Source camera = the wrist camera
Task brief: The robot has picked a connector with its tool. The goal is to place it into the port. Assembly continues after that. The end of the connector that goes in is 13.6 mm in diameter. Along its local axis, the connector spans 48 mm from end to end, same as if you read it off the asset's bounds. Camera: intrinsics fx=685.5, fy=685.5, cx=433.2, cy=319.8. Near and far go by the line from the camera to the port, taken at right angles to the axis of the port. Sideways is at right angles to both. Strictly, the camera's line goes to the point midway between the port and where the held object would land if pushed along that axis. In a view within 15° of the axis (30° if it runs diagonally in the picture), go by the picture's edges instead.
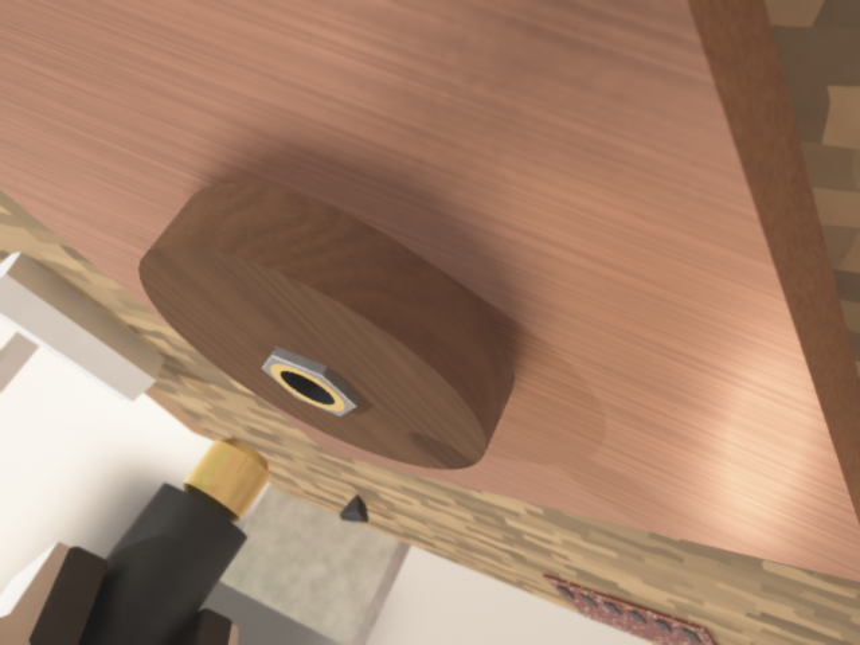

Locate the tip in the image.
[248, 451]

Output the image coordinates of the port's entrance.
[307, 388]

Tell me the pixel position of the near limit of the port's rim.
[312, 380]

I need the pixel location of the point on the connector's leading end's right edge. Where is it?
[267, 464]

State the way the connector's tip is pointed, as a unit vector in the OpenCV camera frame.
[0.47, -0.74, 0.47]

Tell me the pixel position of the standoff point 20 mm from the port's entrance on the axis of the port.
[260, 467]

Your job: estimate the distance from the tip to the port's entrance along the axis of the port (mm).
19.2 mm

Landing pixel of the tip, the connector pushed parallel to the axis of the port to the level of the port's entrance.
[296, 373]

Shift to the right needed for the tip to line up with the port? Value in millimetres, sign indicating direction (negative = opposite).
+3.8

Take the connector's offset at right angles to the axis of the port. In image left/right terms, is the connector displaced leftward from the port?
Yes

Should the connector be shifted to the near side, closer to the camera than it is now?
No

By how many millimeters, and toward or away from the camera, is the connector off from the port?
5.2 mm toward the camera.

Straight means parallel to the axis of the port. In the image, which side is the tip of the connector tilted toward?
Right
